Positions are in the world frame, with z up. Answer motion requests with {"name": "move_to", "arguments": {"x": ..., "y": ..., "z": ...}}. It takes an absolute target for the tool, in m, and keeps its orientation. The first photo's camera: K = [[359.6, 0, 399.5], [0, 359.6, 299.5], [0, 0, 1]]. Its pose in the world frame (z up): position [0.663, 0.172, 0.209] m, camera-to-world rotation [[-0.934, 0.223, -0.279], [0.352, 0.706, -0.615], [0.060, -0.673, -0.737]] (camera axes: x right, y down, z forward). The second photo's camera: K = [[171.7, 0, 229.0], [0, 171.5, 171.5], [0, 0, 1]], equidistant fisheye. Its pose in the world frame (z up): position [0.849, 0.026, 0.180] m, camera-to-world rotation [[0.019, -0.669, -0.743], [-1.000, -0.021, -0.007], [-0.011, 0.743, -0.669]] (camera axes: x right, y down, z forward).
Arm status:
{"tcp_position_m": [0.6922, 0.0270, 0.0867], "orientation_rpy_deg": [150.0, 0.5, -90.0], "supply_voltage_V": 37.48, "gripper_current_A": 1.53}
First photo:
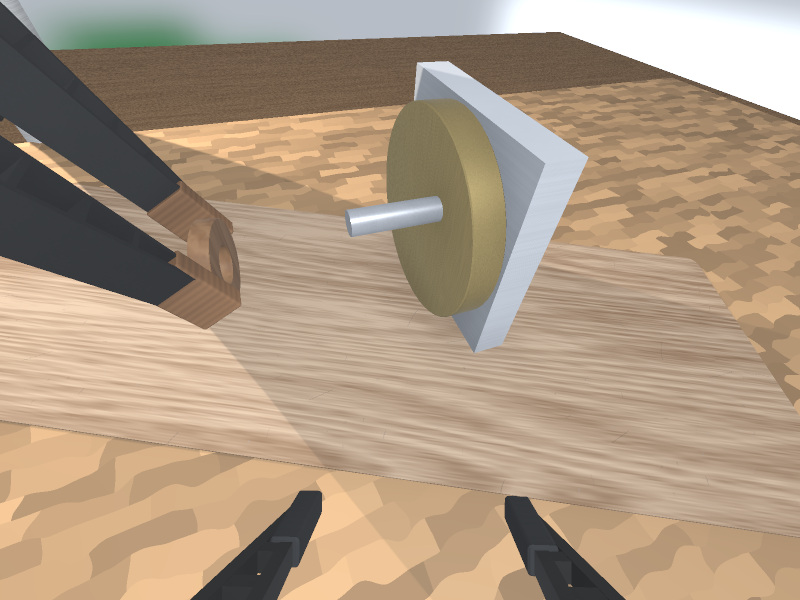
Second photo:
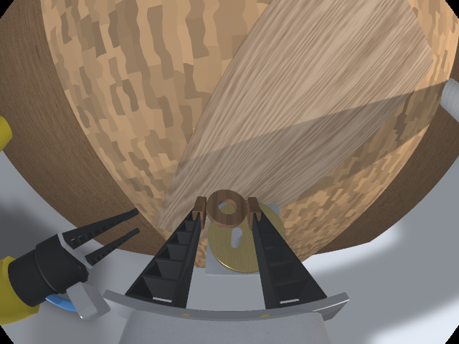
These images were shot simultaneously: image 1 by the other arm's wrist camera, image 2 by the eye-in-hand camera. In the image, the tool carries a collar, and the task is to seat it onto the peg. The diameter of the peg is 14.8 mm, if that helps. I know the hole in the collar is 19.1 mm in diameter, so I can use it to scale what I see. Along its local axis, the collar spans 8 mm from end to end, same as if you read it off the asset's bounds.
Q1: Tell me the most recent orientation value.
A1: [150.0, 0.5, -90.0]
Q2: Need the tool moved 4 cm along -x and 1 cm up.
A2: {"name": "move_to", "arguments": {"x": 0.6522, "y": 0.0270, "z": 0.0967}}
